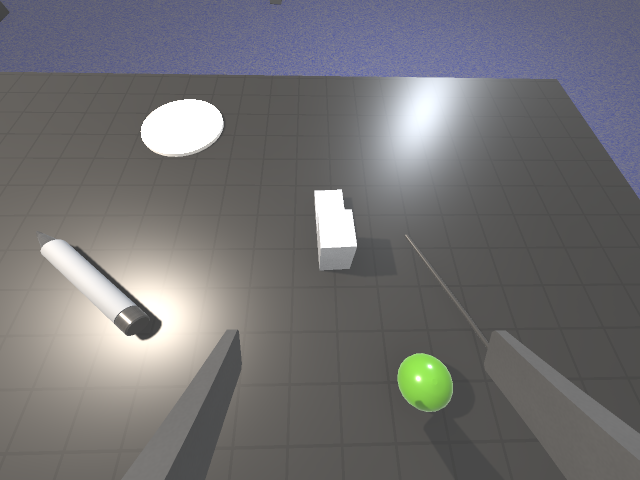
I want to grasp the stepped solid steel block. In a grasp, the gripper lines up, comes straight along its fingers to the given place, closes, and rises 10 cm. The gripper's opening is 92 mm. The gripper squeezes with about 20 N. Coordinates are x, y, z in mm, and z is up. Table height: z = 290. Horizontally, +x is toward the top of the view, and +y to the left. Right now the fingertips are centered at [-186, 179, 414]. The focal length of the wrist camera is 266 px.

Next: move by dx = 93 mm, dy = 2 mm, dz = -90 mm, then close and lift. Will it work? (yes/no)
yes

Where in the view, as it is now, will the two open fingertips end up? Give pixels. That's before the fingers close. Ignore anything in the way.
[279, 237] and [390, 238]

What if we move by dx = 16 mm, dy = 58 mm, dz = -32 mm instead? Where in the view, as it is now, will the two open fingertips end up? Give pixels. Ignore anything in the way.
[142, 317] and [327, 318]

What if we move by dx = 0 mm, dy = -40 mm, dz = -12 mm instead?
[346, 350] and [565, 351]
